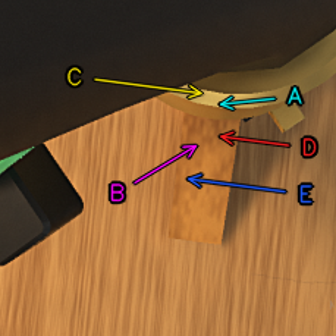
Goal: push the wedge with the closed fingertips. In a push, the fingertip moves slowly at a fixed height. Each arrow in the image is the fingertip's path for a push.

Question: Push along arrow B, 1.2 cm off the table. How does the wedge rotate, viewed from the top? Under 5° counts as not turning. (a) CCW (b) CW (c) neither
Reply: a
